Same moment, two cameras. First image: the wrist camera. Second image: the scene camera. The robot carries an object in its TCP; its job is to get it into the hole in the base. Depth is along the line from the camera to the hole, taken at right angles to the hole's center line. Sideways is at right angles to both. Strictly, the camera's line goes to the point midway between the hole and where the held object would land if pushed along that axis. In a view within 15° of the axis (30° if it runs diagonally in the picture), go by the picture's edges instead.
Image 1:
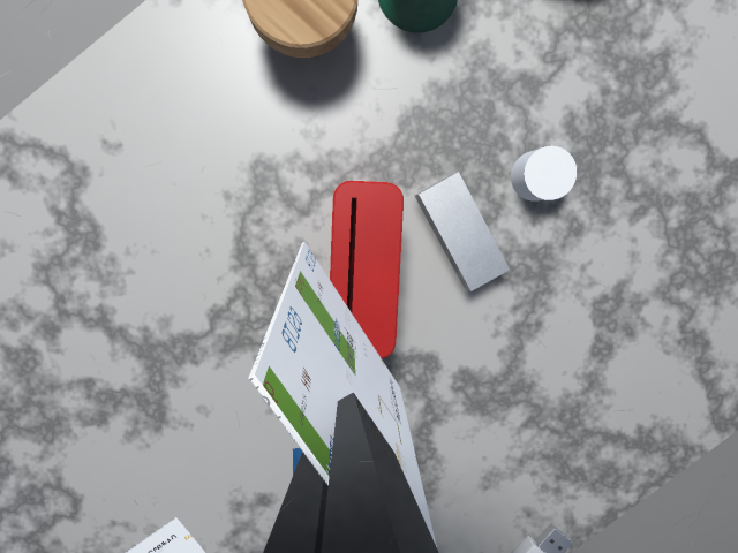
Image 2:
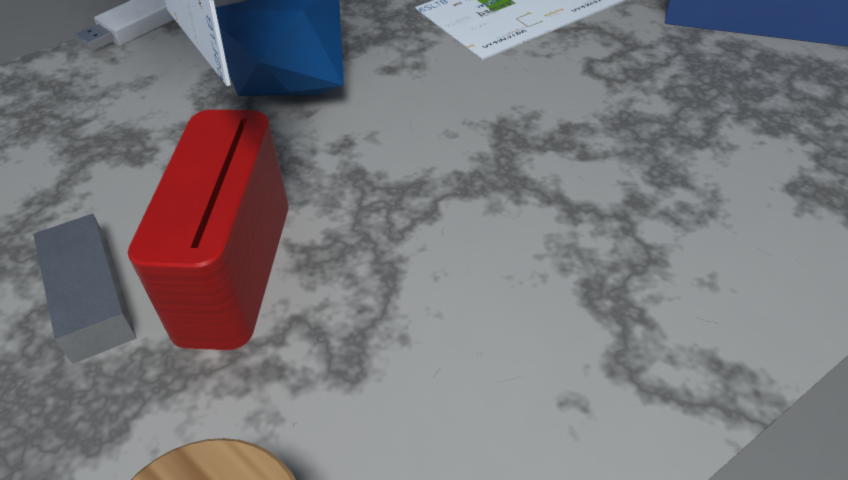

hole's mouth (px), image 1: (351, 272)
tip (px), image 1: (352, 317)
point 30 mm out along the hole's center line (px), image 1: (353, 283)
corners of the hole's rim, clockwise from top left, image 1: (351, 198), (357, 198), (350, 344), (345, 344)
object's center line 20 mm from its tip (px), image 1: (354, 343)
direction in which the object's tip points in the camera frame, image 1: [-0.03, -0.25, 0.97]
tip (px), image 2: (196, 44)
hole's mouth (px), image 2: (221, 177)
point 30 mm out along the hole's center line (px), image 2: (193, 91)
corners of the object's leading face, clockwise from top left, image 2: (168, 12), (172, 11), (228, 83), (225, 84)
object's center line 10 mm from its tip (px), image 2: (187, 6)
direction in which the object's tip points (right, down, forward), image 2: [0.01, 0.77, 0.64]
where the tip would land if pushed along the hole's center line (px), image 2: (229, 156)
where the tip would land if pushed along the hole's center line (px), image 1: (349, 297)
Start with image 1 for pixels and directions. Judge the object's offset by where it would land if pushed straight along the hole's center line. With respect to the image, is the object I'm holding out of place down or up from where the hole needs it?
down
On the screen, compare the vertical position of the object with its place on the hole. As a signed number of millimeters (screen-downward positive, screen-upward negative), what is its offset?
+9.1 mm
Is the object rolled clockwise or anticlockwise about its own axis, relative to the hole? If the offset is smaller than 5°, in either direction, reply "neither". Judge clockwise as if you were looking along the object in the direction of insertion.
anticlockwise
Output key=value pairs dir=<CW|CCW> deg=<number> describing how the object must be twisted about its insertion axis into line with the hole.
dir=CW deg=34
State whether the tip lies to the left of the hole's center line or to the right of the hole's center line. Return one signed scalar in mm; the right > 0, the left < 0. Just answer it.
-0.5
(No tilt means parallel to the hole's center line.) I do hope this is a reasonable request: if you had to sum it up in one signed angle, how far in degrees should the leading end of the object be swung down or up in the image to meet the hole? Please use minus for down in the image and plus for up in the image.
-8°
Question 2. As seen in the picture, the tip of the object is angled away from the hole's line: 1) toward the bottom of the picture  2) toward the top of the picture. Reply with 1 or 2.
2
